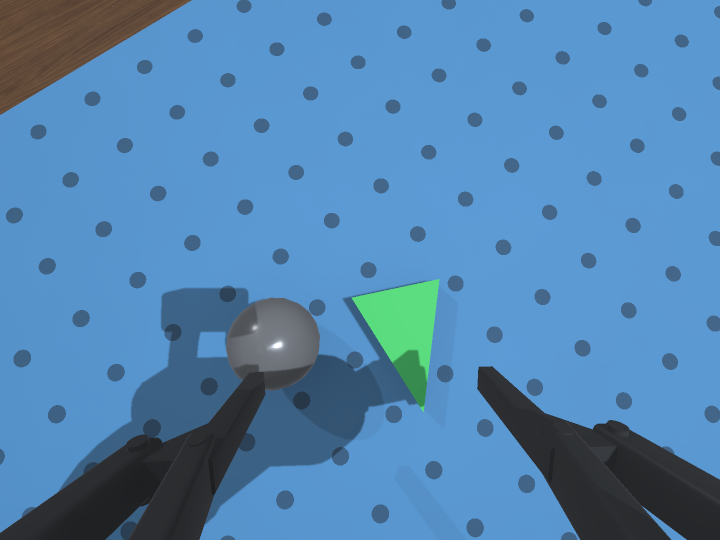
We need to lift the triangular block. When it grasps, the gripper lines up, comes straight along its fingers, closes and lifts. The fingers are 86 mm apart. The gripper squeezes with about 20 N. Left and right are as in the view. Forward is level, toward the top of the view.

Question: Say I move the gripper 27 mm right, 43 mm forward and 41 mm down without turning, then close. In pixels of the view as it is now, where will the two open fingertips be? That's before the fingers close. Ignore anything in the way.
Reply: [337, 282] and [490, 280]

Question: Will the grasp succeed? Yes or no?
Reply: No

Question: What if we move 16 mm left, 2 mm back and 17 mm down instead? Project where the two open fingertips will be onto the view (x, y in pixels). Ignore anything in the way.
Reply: [239, 378] and [428, 373]

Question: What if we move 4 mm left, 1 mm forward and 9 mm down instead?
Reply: [262, 375] and [459, 370]
